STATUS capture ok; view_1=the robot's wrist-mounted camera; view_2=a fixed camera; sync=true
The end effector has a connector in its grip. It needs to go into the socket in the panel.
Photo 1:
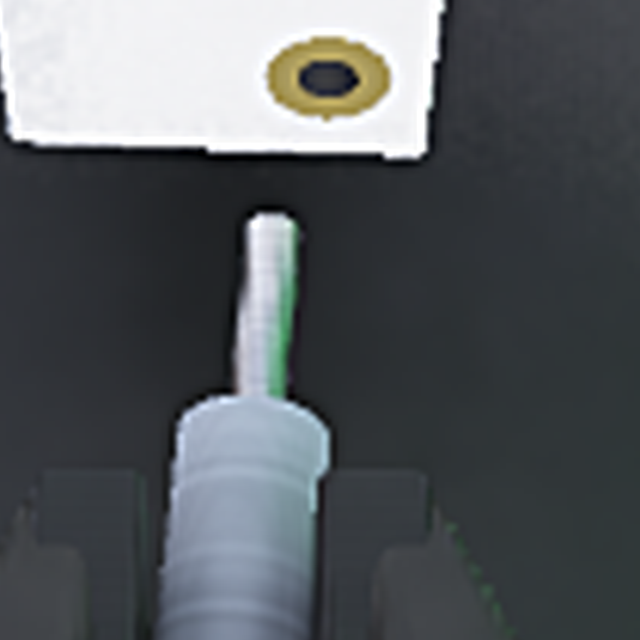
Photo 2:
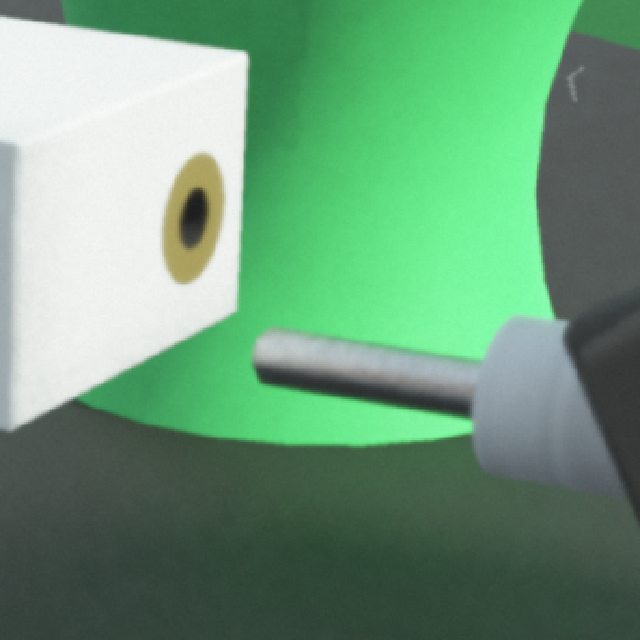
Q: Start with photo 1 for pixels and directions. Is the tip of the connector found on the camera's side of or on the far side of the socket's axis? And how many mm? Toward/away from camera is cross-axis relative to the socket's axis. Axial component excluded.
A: 7 mm to the far side
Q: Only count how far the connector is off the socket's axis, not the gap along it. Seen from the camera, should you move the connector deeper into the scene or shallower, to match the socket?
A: Shallower
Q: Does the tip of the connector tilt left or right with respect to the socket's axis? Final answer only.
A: Right
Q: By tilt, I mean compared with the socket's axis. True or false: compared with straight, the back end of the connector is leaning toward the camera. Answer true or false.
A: true
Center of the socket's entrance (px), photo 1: (328, 79)
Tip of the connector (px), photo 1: (273, 226)
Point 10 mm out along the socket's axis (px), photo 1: (324, 196)
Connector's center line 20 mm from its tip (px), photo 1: (251, 462)
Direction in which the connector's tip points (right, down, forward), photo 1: [0.08, -0.89, 0.45]
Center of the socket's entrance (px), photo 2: (193, 218)
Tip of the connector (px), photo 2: (262, 354)
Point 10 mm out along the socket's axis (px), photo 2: (326, 241)
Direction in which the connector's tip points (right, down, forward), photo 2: [-0.84, -0.19, 0.51]
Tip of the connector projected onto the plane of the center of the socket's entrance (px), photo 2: (165, 335)
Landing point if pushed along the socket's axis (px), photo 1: (276, 142)
